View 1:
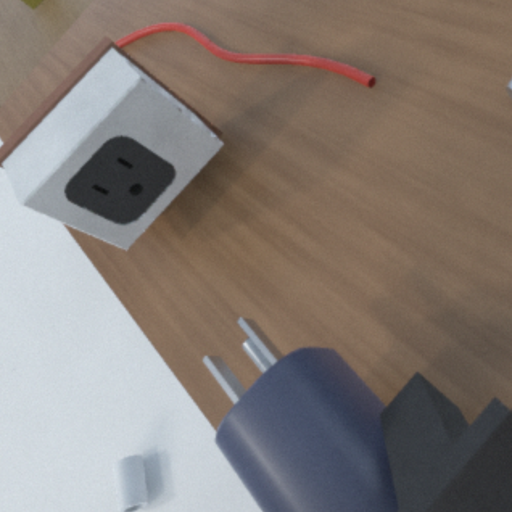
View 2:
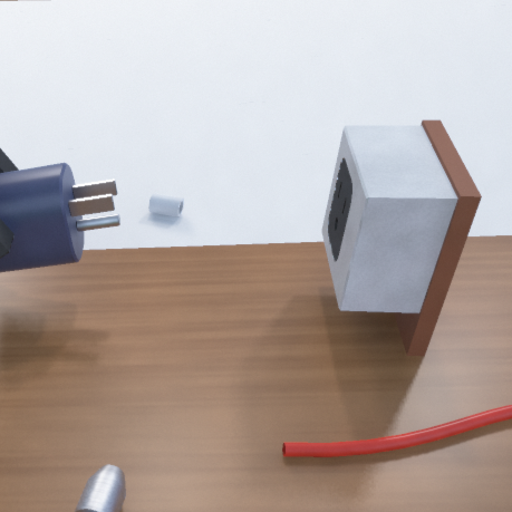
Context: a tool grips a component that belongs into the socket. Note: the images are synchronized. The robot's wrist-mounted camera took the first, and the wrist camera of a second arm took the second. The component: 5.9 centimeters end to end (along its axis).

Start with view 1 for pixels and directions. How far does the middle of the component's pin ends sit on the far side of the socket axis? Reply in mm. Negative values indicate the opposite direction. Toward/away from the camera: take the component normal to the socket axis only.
-1.9
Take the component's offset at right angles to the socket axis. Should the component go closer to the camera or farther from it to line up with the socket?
Farther
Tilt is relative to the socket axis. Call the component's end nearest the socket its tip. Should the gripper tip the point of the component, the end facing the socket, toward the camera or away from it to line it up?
Away from it
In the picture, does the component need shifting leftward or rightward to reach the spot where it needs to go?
It needs shifting leftward.
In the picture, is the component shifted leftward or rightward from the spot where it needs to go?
It's shifted rightward.
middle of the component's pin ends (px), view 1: (237, 339)
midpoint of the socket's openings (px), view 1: (124, 182)
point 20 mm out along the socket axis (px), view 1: (144, 212)
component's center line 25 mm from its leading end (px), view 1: (297, 414)
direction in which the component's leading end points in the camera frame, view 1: [-0.67, -0.59, 0.45]
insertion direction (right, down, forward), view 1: [-0.62, -0.51, 0.60]
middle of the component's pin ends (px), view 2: (117, 206)
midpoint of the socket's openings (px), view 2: (339, 210)
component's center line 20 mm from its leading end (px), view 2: (68, 213)
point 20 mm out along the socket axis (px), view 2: (285, 209)
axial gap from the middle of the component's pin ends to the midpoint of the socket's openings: 85.0 mm
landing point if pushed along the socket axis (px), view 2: (340, 209)
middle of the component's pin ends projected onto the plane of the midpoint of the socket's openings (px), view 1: (124, 177)
